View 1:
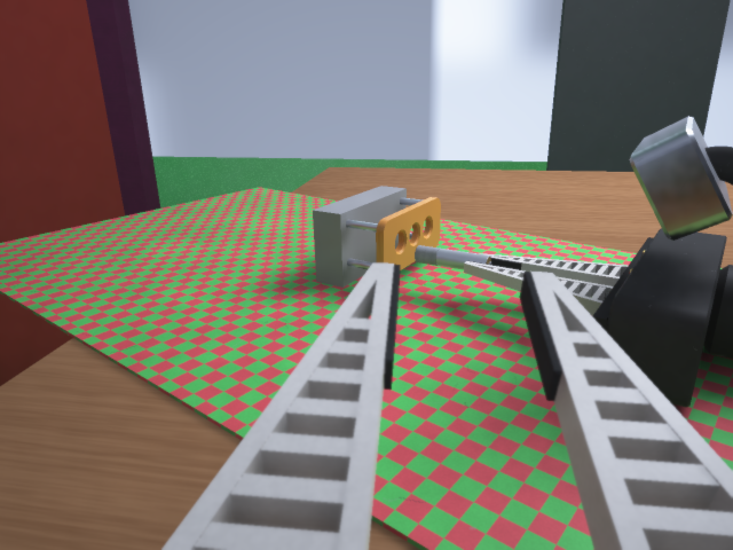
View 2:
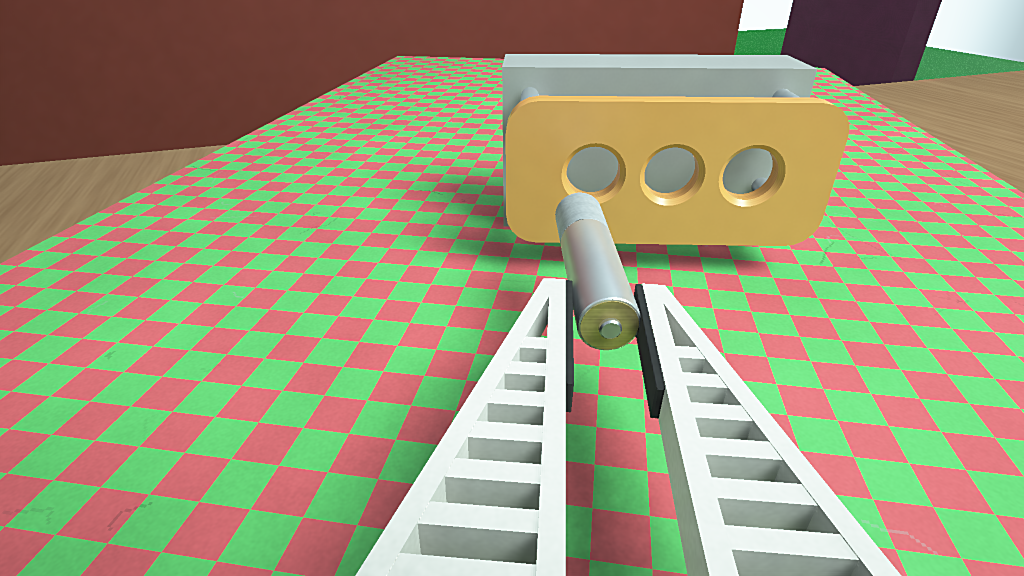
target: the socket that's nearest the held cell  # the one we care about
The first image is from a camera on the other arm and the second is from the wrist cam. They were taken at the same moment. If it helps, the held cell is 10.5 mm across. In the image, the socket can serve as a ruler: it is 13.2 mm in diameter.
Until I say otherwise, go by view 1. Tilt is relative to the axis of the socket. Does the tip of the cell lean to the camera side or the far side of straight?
It leans to the camera side, by 3°.

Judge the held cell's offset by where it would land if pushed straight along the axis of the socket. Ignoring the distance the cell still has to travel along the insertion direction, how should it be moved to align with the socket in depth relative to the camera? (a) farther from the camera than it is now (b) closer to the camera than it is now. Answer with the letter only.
a

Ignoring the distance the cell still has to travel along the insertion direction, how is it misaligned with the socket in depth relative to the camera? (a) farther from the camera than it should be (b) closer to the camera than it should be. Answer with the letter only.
b

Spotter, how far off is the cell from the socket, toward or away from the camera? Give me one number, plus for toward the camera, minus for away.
+2.7 mm

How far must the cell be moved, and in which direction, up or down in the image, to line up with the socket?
5.4 mm up

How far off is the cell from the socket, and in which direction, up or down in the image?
5.4 mm down
